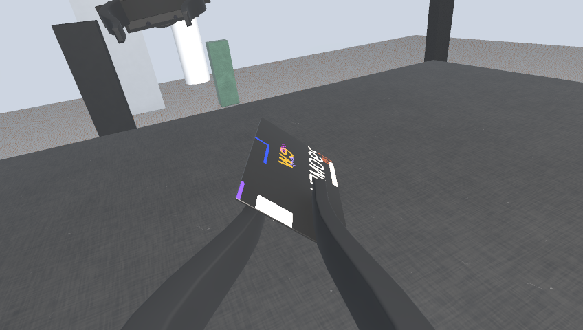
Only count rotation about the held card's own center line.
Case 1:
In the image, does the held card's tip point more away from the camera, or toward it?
Away

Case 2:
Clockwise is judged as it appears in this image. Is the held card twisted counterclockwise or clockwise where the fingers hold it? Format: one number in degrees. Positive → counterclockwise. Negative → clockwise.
-31

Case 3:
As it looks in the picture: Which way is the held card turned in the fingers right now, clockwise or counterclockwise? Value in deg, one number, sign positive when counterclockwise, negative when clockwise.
-31

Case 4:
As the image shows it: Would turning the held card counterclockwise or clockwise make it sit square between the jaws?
Counterclockwise

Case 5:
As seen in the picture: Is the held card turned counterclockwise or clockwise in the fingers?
Clockwise
